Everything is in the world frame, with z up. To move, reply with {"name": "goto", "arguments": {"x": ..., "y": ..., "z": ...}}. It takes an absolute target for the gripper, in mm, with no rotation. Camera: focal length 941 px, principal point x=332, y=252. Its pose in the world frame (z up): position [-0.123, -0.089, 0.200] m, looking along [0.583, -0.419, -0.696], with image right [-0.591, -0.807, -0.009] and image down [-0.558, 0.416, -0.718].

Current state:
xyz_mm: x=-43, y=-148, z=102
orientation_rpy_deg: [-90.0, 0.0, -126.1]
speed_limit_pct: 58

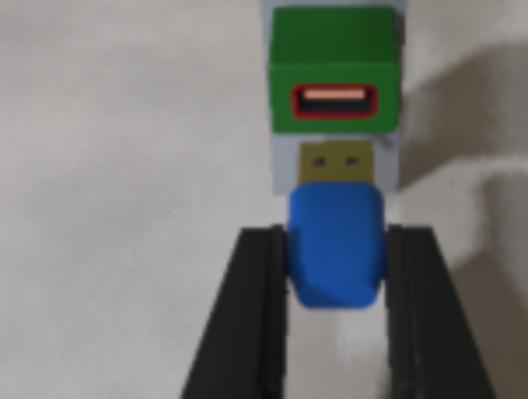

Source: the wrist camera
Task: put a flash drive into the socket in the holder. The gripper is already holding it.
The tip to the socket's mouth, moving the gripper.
{"name": "goto", "arguments": {"x": -37, "y": -152, "z": 106}}
